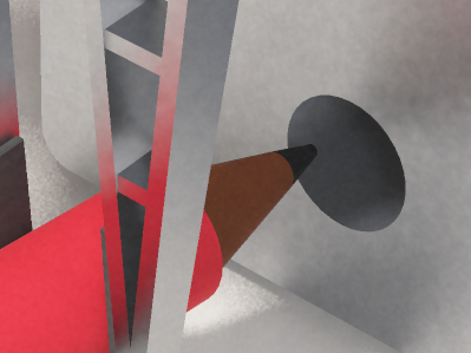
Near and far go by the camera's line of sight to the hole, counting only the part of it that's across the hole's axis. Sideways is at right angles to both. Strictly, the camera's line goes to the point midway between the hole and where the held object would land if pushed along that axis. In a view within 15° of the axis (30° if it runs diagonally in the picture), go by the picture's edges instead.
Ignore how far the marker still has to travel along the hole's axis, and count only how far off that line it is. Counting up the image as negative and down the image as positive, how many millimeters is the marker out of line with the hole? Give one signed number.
-3.0 mm
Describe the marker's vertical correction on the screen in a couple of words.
Move it down
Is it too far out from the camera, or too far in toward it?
Too far in toward the camera, 1.9 mm.
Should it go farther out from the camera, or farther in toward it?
Farther out from the camera, 1.9 mm.
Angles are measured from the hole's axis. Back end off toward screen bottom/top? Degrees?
Toward screen top, 2°
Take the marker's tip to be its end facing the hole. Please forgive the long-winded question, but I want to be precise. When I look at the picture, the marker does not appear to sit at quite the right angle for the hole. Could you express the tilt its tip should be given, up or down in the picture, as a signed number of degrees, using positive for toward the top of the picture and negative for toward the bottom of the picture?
+2°
